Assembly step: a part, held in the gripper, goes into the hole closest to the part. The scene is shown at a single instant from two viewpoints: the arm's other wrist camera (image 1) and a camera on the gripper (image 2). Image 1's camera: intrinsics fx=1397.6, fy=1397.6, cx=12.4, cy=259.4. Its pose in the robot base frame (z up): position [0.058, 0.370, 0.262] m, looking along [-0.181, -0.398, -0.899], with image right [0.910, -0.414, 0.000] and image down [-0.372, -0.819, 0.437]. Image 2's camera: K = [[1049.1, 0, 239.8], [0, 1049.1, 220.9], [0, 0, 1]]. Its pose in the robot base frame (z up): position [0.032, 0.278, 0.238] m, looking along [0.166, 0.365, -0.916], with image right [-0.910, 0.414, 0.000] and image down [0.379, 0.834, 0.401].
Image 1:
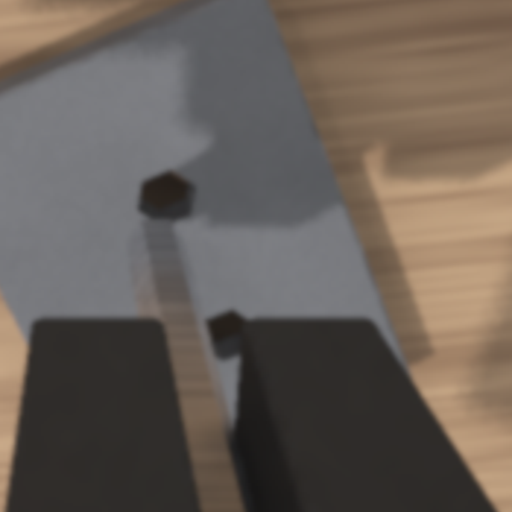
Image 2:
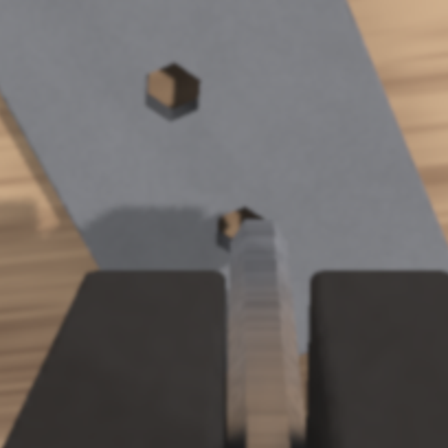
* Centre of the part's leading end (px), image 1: [154, 241]
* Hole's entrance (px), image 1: [166, 198]
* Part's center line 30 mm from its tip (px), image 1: [193, 420]
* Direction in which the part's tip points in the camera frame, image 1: [0.00, -0.44, 0.90]
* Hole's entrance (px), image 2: [242, 233]
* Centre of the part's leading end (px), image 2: [258, 240]
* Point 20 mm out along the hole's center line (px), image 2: [242, 332]
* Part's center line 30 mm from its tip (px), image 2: [265, 423]
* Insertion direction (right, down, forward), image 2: [0.00, -0.40, 0.92]
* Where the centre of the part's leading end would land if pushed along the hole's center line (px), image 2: [257, 217]
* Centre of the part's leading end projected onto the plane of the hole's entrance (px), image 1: [149, 215]

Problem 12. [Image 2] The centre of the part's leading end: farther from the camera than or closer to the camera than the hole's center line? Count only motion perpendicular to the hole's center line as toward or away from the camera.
Closer

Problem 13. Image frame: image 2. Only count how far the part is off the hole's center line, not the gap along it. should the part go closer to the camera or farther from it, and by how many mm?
farther from the camera, 2 mm
